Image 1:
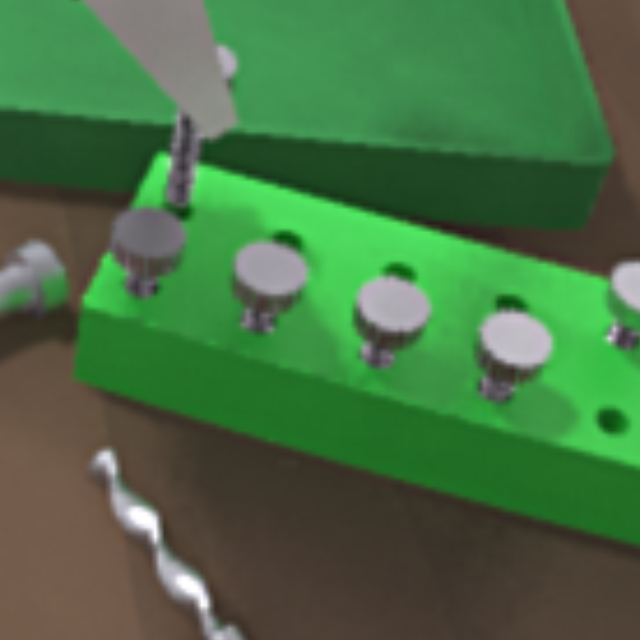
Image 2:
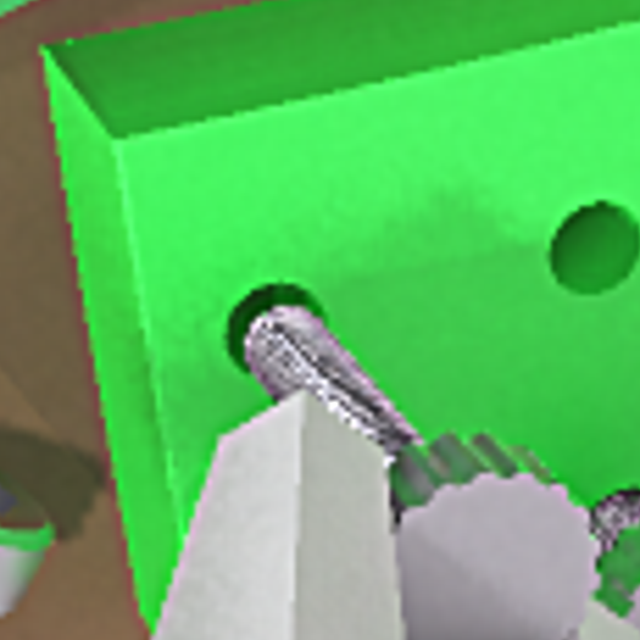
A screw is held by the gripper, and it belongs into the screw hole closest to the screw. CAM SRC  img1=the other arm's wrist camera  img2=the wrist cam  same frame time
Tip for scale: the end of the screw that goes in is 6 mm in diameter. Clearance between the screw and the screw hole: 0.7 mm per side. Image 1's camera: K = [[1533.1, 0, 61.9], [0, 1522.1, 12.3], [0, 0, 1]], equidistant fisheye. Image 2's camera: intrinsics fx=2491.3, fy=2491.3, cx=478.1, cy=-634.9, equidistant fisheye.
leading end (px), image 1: (178, 196)
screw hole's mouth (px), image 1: (176, 209)
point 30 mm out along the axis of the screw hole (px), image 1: (195, 99)
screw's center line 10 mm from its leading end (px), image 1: (184, 160)
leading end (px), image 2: (284, 343)
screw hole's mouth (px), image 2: (275, 331)
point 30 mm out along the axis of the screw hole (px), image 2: (430, 520)
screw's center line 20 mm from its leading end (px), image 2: (384, 467)
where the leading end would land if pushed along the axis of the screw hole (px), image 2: (269, 325)
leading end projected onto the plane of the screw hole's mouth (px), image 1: (176, 207)

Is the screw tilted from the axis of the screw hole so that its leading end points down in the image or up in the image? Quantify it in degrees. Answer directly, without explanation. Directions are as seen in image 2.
0°
